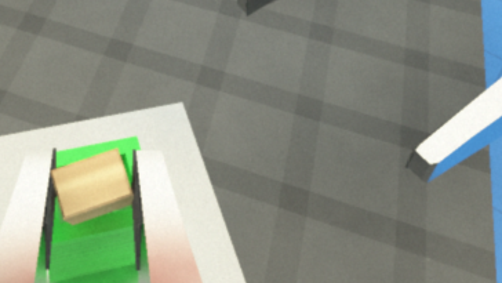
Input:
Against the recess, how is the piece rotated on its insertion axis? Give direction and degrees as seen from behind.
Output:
Anticlockwise 5°
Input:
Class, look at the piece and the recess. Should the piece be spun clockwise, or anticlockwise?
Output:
clockwise
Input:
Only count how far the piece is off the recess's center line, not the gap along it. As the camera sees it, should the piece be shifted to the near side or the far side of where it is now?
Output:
the far side
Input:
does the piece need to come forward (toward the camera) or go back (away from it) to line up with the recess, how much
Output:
back, 3.1 mm
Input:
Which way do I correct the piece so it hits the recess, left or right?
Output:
left
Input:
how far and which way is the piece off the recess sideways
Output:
0.9 mm right
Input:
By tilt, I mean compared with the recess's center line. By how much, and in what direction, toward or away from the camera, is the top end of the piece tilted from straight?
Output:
19° toward the camera
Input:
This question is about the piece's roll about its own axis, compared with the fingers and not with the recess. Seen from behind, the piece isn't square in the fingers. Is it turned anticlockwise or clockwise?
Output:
anticlockwise
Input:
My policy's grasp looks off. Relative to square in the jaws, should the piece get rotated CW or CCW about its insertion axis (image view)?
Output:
CW
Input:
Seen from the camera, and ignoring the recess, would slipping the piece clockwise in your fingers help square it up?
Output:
Yes
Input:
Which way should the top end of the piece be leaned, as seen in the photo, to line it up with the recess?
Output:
Right
